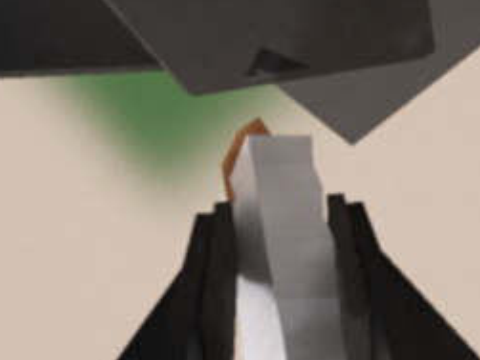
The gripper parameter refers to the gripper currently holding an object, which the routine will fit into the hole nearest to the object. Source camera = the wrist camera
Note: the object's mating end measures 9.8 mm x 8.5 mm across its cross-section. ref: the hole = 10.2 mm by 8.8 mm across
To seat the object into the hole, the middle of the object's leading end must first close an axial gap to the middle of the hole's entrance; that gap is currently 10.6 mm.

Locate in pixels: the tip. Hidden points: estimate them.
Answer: [255, 126]
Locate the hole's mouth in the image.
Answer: [272, 66]
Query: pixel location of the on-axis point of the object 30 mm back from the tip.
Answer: [290, 330]
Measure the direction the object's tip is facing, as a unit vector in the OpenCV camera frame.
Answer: [-0.18, -0.92, 0.36]
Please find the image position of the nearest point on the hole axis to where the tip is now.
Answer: [277, 134]
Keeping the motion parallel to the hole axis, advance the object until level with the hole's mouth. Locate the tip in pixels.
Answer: [250, 55]
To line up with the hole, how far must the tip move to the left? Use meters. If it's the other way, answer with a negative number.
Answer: -0.0031
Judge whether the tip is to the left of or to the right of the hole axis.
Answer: Left
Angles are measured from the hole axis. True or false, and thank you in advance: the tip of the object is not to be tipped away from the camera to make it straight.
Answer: True
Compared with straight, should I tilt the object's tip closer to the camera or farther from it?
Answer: Closer to the camera.
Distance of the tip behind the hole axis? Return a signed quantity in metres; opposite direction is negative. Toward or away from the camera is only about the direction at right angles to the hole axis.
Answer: -0.0037
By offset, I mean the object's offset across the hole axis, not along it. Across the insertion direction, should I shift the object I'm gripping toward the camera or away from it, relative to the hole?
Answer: I should shift it away from the camera.
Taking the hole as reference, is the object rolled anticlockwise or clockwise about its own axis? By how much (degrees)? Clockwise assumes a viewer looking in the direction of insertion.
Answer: Clockwise, 29.4 deg
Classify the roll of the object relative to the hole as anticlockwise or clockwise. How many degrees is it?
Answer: Clockwise, 29.4 deg
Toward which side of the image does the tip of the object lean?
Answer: Left
